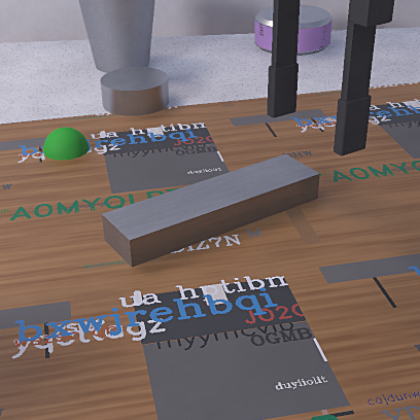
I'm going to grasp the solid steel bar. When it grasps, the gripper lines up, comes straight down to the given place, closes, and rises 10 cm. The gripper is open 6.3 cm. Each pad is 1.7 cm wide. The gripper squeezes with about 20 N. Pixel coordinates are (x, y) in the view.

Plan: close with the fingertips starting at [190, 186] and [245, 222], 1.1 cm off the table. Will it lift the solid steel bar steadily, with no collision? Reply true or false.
true
